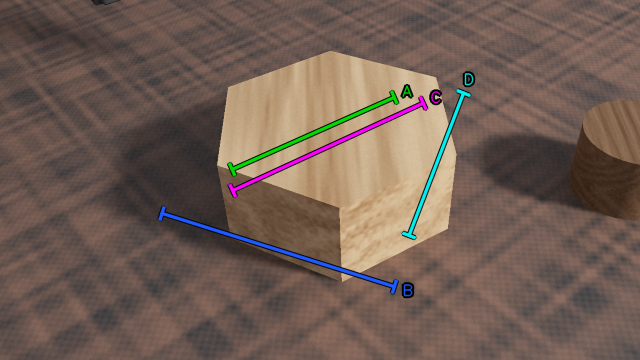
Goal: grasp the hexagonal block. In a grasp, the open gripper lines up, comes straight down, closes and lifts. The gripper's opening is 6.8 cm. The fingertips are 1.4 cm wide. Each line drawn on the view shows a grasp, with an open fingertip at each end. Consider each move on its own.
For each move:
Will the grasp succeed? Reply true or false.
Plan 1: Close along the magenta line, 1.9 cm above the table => false
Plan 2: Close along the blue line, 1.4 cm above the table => false
